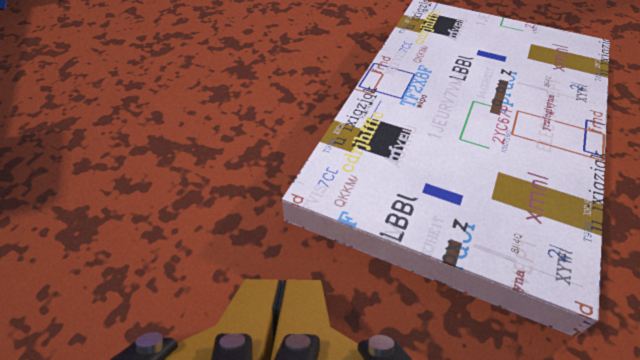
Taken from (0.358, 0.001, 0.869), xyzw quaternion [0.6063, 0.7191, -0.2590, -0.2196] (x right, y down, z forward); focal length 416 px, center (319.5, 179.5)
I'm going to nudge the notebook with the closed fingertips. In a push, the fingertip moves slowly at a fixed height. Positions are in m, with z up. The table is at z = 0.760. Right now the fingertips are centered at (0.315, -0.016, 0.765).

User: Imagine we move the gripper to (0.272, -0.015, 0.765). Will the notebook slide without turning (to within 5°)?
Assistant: No.

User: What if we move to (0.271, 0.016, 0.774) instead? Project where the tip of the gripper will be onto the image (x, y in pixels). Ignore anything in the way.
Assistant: (416, 169)
